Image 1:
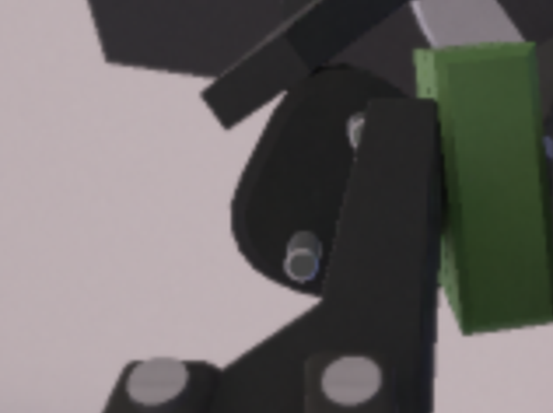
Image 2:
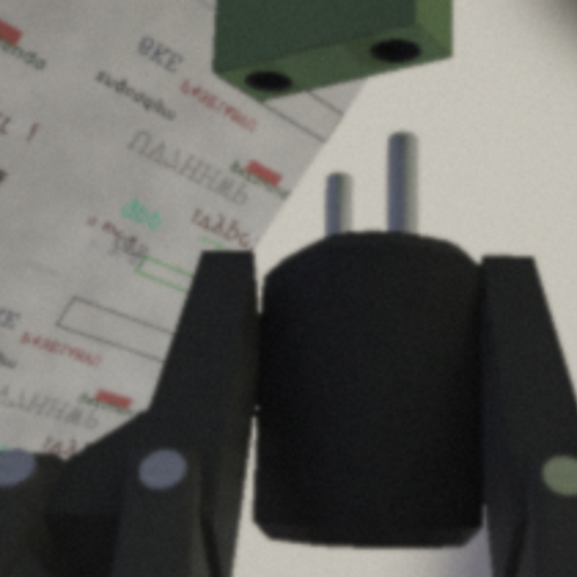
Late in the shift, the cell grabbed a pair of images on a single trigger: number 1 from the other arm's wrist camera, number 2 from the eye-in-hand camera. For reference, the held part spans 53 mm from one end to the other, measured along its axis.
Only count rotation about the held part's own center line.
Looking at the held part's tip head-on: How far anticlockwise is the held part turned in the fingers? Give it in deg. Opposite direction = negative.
28.3
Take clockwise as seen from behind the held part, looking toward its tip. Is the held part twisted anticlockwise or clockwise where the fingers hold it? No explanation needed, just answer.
Clockwise
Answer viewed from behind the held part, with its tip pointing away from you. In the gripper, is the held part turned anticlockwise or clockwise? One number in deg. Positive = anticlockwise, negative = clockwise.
-28.3
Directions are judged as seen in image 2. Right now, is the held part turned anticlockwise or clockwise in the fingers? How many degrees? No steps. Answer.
28.3° clockwise
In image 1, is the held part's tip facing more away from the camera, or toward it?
Toward
